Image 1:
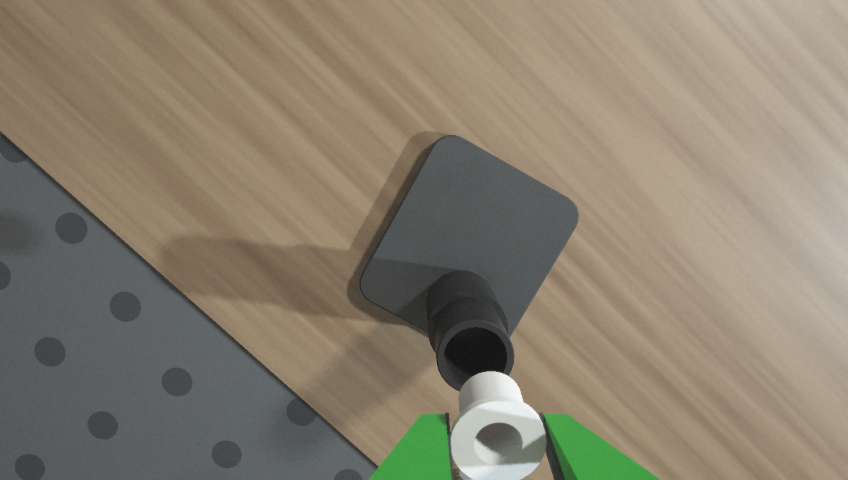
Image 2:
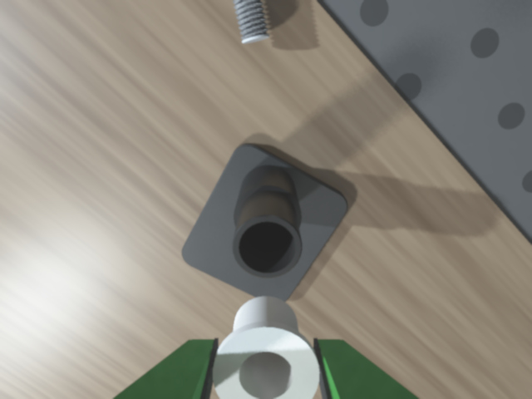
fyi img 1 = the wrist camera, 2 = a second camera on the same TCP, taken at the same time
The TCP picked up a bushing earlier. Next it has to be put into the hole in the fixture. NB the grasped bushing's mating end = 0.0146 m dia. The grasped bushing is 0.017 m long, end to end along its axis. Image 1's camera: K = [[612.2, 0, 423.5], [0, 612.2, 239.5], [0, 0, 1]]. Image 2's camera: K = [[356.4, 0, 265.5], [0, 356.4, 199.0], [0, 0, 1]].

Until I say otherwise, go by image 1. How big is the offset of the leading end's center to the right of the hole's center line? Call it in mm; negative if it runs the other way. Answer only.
+0.7
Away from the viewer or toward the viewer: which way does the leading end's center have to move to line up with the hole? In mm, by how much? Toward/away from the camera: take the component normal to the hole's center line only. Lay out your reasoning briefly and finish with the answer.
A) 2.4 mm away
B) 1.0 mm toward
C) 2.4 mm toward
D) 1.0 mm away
Image 1: leading end at (489,399), hole at (475,357)
Image 2: leading end at (266,325), hole at (267,248)
Let g be the gap along the axis, d the offset away from image 1's camera, and s the offset to the right in image 1
s ≈ 0.7 mm
In image 1 it looks 10.0 mm out along the axis: 0.35 g + 0.94 d - 0.01 s = 10.0
In image 2 it looks 17.7 mm out along the axis: 0.44 g - 0.86 d + 0.25 s = 17.7
Solving: g = 35.1 mm, d = -2.4 mm
Final answer: A
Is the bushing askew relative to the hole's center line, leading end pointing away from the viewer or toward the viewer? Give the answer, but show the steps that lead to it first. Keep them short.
If it were straight, the bushing would be seen about 24° from end-on
It's seen about 31° from end-on
Its back end leans 31 - 24 = 7° away from the viewer, so its leading end points toward the viewer
Final answer: toward
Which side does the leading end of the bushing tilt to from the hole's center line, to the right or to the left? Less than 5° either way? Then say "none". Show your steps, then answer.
Leading end at (489,399)
10 mm back along its center line: (494,424)
If it were straight, that would be at (495,418)
The difference has a component of 2.0 px to the left
At about 4.64 px/mm, that's 2.0 / 4.64 = 0.4 mm
Its back end leans asin(0.4 / 10) = 2° that way, so its leading end points to the right
Final answer: none
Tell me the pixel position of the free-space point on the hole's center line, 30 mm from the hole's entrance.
(487,400)
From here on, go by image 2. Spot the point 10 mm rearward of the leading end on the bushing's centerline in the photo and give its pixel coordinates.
(266,352)
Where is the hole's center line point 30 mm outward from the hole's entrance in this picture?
(266,303)
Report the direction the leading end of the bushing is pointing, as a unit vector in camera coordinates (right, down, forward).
[0.00, -0.20, 0.98]
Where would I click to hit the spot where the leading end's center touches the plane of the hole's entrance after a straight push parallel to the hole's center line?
(267,254)
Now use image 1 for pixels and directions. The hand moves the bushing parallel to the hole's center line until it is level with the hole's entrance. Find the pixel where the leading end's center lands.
(475,349)
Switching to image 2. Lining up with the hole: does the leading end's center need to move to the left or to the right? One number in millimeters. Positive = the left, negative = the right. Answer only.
0.0
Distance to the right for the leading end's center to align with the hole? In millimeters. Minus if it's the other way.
0.0
